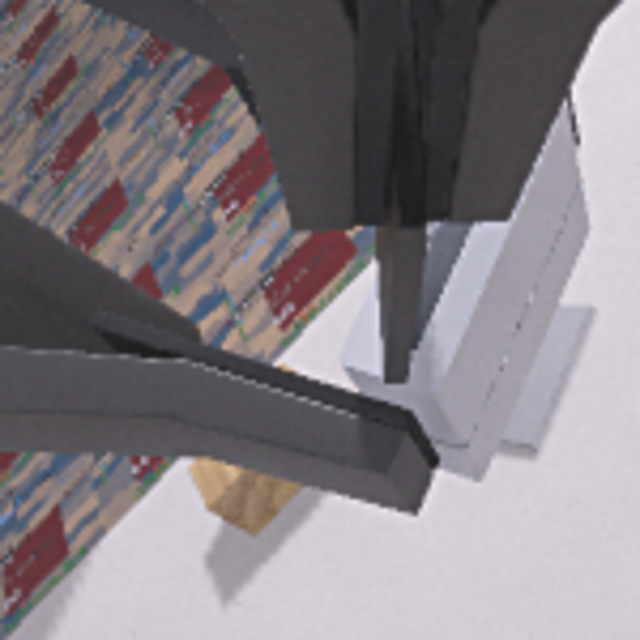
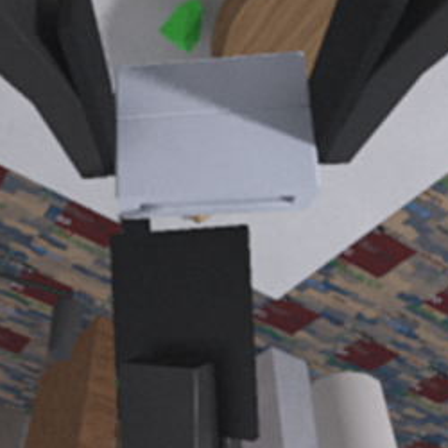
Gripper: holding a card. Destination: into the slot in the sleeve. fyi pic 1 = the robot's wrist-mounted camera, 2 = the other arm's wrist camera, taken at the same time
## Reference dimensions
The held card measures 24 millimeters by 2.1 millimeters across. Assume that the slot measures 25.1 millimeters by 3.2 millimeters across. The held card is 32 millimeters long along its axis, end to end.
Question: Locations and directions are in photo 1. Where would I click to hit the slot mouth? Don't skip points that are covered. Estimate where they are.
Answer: (453, 227)
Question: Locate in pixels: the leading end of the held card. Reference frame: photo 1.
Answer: (387, 257)
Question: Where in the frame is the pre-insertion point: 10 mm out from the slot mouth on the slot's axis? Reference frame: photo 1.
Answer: (432, 170)
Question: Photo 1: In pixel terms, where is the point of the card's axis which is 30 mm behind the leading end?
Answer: (400, 78)
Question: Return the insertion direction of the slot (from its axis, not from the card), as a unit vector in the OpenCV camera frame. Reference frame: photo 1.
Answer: [0.36, 0.39, 0.85]
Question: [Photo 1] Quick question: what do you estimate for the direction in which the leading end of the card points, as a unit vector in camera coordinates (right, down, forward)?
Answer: [0.12, 0.31, 0.94]
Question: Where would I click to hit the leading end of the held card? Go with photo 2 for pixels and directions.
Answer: (174, 229)
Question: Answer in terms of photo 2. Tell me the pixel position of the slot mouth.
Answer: (214, 204)
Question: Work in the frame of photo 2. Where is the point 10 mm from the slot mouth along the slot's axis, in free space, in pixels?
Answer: (217, 262)
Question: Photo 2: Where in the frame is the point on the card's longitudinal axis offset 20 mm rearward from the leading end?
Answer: (180, 354)
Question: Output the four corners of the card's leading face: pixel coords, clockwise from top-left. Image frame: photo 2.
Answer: (108, 233), (244, 223), (249, 224), (115, 234)
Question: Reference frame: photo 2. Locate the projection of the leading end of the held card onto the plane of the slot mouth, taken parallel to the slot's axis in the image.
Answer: (173, 200)
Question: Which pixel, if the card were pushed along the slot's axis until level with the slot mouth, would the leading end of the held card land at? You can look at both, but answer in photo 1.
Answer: (400, 282)
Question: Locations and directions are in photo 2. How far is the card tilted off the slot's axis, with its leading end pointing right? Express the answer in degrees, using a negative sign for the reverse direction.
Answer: 0
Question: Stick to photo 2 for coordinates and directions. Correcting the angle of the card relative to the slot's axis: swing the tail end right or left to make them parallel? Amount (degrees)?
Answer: 0°
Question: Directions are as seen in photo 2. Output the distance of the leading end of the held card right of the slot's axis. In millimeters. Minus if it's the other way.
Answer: -7
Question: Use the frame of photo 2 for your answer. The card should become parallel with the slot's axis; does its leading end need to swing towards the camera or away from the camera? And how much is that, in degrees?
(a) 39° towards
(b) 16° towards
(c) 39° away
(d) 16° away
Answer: d
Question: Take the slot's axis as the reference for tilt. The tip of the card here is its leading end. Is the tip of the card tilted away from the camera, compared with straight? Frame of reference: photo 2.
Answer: No
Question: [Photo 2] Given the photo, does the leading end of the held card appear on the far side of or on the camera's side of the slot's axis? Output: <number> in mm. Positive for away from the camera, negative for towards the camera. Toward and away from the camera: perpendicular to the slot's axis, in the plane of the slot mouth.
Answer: -3
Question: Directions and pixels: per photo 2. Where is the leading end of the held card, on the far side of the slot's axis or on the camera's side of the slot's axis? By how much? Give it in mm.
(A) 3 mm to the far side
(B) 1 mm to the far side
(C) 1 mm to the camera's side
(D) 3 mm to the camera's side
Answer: D
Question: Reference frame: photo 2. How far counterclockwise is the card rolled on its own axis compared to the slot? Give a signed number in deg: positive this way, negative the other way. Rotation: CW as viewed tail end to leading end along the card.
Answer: +26
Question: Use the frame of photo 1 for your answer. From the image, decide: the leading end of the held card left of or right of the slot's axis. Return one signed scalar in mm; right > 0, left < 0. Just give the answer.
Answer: -6
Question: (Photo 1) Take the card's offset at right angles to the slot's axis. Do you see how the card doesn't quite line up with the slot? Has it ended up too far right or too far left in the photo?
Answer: It's ended up too far left.
